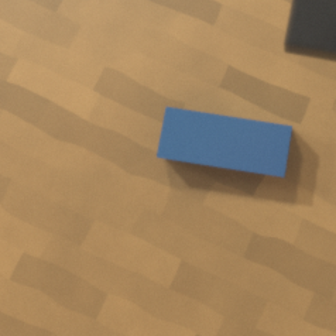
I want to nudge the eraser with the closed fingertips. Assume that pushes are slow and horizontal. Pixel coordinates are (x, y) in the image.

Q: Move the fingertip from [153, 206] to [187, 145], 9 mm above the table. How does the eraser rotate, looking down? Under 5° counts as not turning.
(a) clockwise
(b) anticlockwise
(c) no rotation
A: a

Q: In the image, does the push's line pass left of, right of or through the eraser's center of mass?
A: Left of it

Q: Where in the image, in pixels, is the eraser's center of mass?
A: [226, 142]

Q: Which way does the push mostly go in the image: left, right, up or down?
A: up
